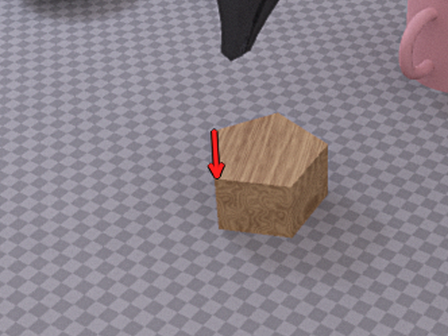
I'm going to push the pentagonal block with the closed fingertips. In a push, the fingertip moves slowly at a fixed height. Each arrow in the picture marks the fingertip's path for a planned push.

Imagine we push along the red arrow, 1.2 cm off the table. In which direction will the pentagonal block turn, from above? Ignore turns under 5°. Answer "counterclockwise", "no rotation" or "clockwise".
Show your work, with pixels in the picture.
The push goes from (214, 131) to (216, 175).
In the picture, it goes mostly down.
The center of mass is at (265, 175). Projected to the push's height, it's at (266, 186).
The push's line passes left of the center of mass.
Pushing down, left of the center of mass, turns it counterclockwise.
Answer: counterclockwise
